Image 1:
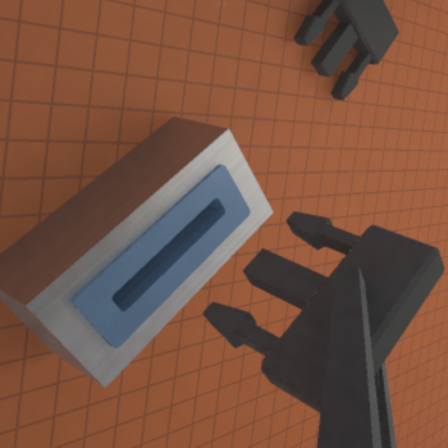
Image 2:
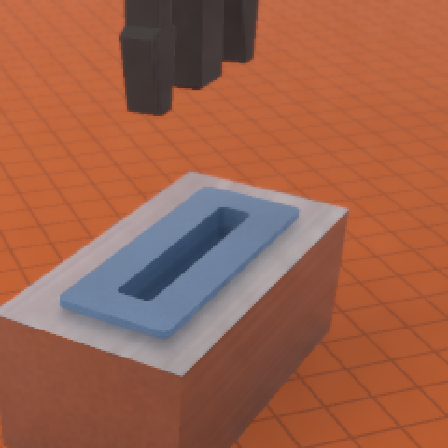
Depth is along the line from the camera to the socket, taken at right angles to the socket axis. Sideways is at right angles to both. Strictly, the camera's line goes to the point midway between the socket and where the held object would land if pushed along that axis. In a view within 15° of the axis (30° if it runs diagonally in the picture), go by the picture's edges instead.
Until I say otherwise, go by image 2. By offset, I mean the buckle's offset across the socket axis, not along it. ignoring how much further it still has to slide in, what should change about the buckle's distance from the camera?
make it farther
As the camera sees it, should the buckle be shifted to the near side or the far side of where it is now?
the far side
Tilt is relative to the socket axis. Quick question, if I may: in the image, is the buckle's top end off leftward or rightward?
It is off 2° leftward.
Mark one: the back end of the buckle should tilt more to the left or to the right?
right
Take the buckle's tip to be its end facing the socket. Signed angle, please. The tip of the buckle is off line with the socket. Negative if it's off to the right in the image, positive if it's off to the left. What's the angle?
-2°
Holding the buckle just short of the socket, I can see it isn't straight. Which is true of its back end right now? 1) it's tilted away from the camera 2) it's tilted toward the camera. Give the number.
1
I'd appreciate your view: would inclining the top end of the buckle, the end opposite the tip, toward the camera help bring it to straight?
Yes
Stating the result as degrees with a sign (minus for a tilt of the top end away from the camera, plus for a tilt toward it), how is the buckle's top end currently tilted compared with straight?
-3°
